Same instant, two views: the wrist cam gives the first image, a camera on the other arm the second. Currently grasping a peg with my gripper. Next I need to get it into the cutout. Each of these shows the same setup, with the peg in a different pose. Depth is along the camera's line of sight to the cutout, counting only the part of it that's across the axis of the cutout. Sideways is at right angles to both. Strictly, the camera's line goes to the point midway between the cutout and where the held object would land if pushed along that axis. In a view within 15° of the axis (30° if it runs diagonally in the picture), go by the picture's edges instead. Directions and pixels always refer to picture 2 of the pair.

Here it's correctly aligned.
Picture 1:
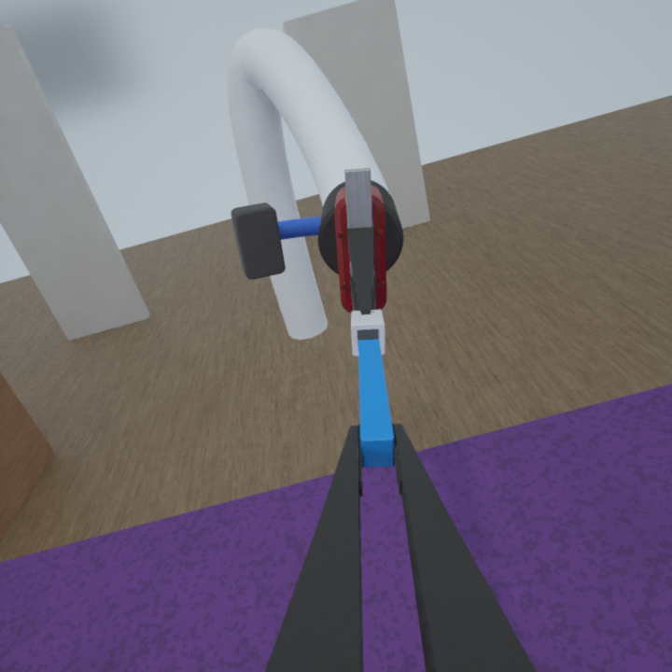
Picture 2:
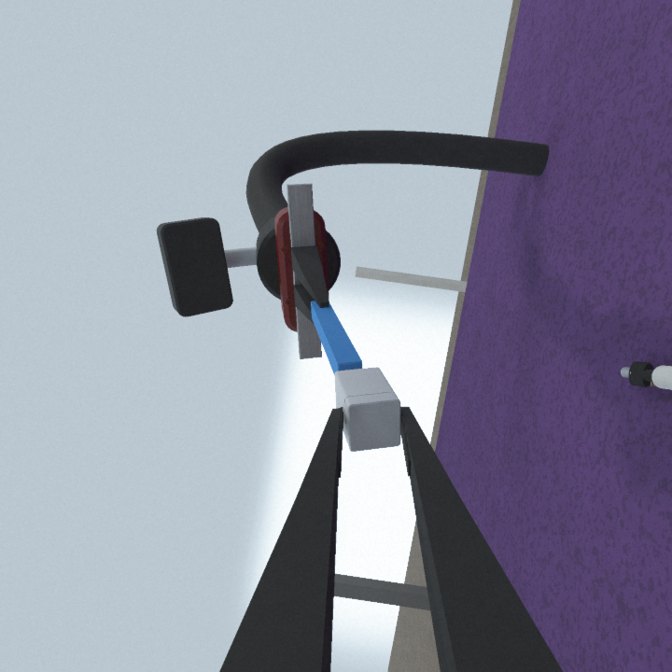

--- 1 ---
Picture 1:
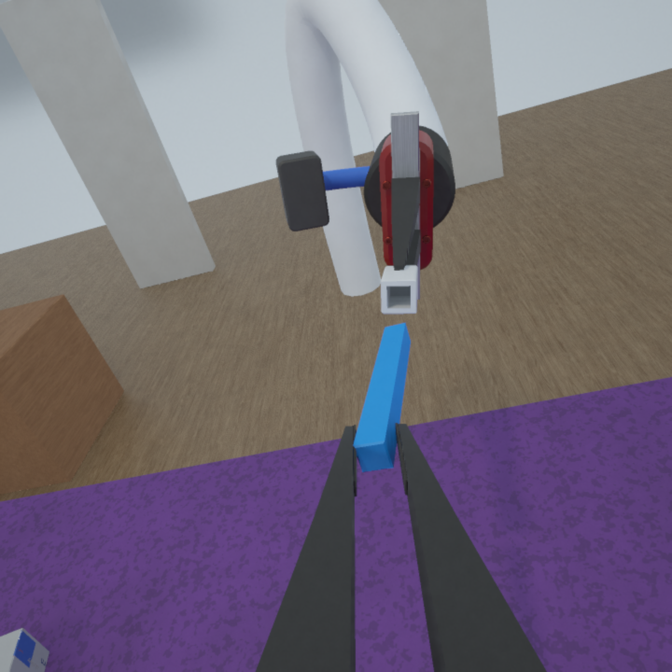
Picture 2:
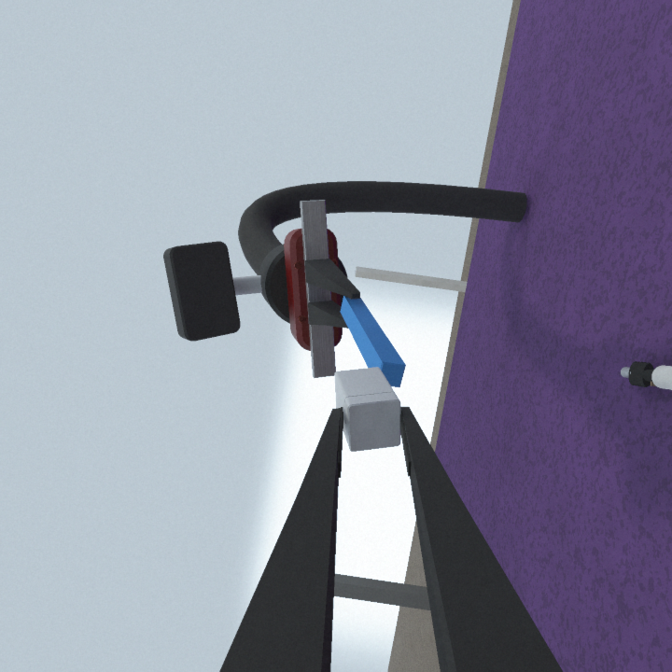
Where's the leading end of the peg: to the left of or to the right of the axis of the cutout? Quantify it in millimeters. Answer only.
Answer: right, 11.7 mm

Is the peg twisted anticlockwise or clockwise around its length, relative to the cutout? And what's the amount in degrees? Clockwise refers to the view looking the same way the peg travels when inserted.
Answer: anticlockwise, 14°

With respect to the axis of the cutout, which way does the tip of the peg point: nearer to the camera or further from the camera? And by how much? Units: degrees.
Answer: further, 1°
